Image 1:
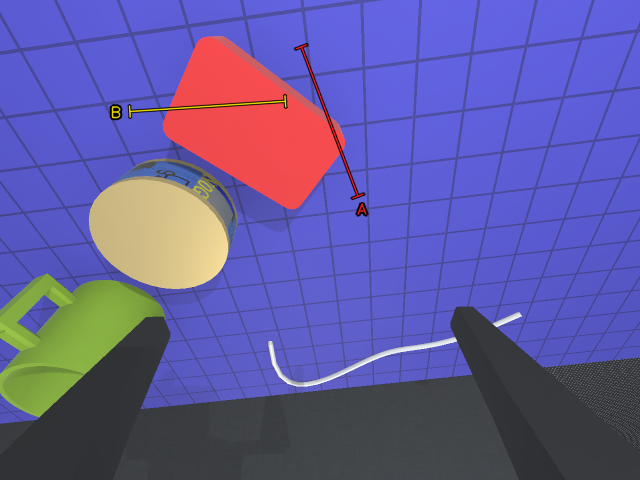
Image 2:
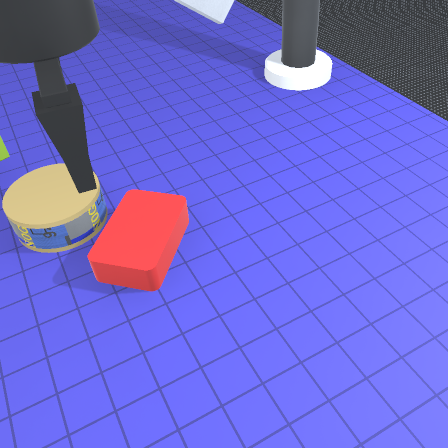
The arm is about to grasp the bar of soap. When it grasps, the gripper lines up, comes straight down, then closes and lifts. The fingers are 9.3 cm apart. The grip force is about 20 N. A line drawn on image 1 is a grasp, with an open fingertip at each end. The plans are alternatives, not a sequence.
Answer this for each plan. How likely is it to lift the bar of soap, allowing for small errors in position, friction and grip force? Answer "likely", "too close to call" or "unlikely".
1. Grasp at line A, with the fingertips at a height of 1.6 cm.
unlikely
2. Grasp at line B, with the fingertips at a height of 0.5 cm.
unlikely
